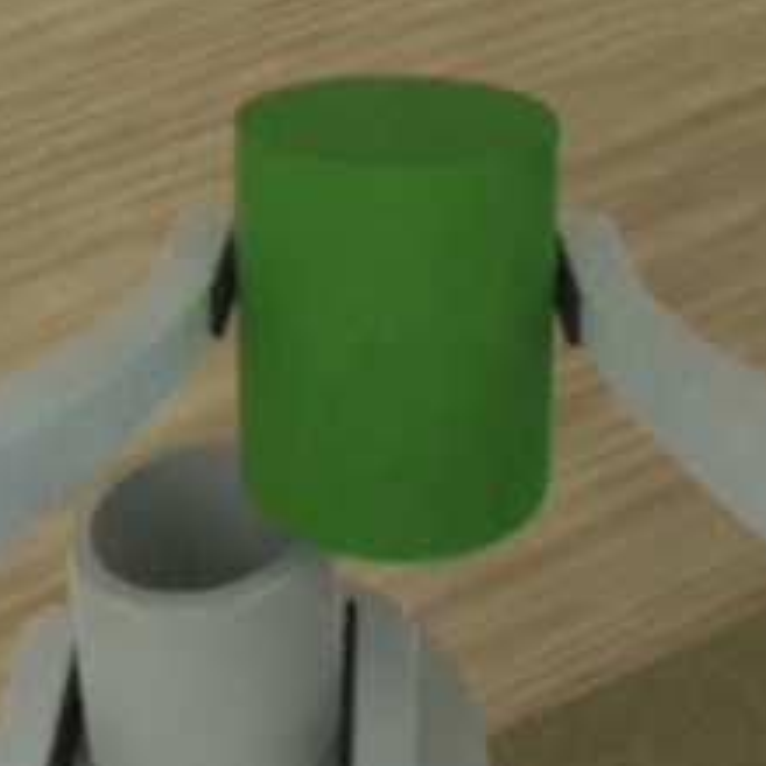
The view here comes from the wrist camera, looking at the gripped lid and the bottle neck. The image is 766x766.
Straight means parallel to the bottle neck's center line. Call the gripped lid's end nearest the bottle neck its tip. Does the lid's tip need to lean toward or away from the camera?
It needs to lean away from the camera.
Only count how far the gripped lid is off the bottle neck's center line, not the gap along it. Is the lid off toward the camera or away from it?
away
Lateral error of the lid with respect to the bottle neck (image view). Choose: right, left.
Right
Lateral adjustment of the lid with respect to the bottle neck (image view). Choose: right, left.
Left
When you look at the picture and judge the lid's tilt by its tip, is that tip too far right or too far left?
The tip is too far left.
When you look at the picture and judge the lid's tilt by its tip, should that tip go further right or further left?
The tip should go further right.
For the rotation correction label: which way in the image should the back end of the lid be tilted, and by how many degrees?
Left, 3°
